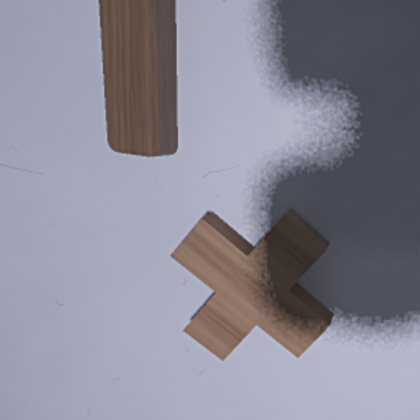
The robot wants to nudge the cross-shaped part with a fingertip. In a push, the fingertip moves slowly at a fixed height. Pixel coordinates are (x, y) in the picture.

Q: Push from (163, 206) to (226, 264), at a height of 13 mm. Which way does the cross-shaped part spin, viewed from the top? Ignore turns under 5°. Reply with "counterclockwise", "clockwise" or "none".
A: none
